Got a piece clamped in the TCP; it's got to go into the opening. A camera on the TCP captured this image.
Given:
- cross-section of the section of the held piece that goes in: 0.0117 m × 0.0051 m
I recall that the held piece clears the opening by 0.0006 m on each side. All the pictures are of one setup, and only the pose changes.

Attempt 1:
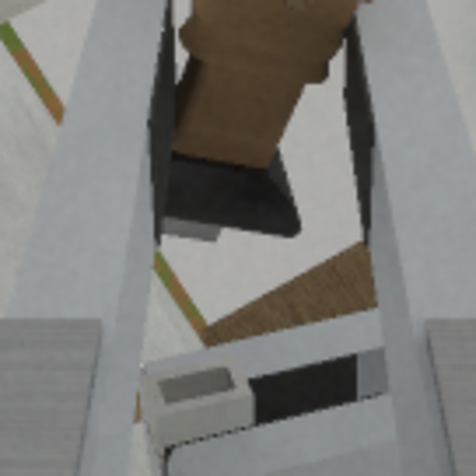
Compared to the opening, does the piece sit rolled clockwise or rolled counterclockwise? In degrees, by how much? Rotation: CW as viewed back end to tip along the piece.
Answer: clockwise, 7 degrees
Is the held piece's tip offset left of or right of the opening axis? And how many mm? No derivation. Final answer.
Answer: left, 1 mm
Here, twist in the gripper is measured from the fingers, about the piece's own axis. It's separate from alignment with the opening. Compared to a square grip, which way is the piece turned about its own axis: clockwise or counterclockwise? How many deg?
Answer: counterclockwise, 10 degrees
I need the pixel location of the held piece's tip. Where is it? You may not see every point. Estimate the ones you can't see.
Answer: (180, 227)
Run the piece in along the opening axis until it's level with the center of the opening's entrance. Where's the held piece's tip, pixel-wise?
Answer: (187, 361)
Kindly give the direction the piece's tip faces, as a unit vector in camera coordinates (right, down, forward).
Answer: [-0.31, 0.80, 0.52]
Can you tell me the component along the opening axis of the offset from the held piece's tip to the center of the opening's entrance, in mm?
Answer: 29 mm

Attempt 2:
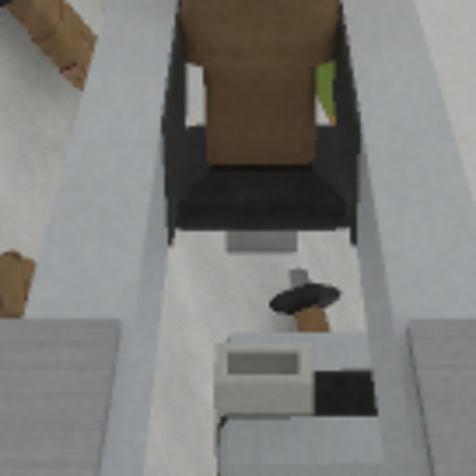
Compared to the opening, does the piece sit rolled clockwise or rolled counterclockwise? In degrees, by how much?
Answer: 0 degrees
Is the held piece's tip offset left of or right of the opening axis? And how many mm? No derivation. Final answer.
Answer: 0 mm
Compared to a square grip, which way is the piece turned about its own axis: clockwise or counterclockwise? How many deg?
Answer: 0 degrees
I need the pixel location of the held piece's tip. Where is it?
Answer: (261, 244)
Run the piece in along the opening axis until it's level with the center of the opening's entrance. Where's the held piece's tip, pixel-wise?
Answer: (262, 363)
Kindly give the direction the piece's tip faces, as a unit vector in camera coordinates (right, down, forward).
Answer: [0.04, 0.88, 0.47]
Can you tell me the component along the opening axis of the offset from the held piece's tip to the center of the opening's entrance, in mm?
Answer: 26 mm

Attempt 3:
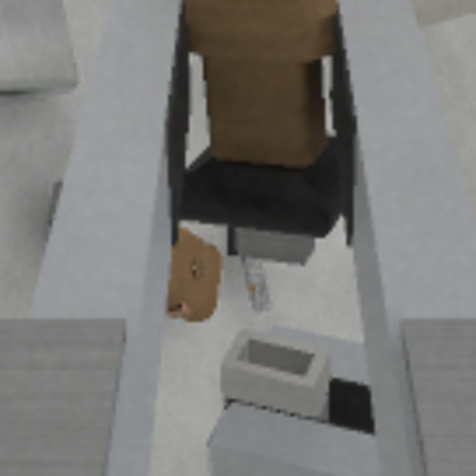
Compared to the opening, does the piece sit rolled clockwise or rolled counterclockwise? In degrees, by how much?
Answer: clockwise, 1 degree
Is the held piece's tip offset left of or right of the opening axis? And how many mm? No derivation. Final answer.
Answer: 0 mm
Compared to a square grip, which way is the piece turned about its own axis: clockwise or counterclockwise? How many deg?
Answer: clockwise, 21 degrees
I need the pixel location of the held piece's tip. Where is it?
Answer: (276, 253)
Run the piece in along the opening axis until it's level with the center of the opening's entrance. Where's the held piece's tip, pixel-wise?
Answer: (277, 383)
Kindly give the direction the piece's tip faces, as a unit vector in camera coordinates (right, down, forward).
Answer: [0.09, 0.93, 0.37]
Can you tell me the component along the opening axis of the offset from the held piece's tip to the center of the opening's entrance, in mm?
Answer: 28 mm

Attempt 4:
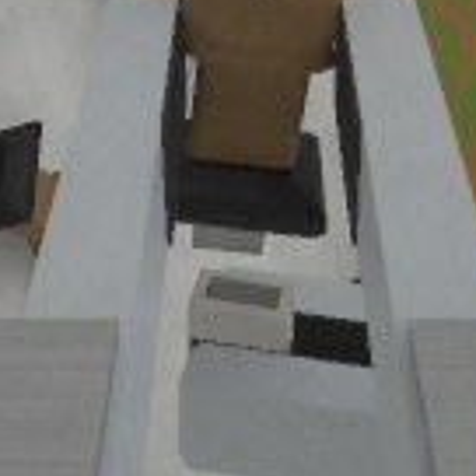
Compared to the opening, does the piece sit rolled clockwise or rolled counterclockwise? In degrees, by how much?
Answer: counterclockwise, 11 degrees
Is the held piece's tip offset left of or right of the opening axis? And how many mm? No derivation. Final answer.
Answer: left, 3 mm
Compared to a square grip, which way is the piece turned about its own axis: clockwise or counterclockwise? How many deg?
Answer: 0 degrees
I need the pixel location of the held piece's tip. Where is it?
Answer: (226, 243)
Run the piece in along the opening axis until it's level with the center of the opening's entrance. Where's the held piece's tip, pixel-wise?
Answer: (224, 300)
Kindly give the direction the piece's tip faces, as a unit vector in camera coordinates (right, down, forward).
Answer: [-0.11, 0.87, 0.48]
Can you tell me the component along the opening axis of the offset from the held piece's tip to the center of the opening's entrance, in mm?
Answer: 12 mm

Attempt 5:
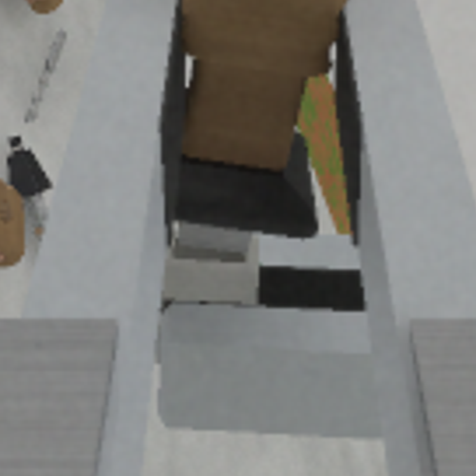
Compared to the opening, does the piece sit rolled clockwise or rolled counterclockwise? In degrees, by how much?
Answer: counterclockwise, 2 degrees
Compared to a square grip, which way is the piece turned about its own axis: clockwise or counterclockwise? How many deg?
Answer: counterclockwise, 2 degrees
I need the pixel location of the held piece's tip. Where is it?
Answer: (212, 240)
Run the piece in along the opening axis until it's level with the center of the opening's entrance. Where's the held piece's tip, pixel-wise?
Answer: (209, 276)
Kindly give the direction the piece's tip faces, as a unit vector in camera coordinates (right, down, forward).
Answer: [-0.16, 0.86, 0.49]
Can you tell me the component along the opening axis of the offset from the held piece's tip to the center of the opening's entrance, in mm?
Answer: 8 mm

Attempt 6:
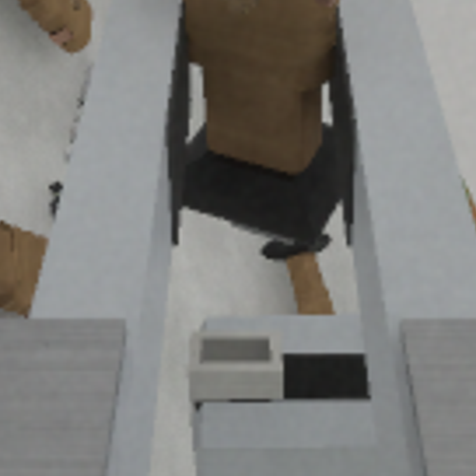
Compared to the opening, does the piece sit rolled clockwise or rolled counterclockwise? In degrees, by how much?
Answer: clockwise, 24 degrees
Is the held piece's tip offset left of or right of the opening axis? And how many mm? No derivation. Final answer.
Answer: right, 6 mm
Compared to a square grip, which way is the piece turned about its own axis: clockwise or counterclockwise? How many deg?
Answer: clockwise, 24 degrees
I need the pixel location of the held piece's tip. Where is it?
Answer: (267, 226)
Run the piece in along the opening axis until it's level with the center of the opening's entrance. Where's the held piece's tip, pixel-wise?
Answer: (269, 350)
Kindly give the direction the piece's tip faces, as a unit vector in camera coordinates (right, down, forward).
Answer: [0.07, 0.79, 0.61]
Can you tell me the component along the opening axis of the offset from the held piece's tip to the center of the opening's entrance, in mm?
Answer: 29 mm
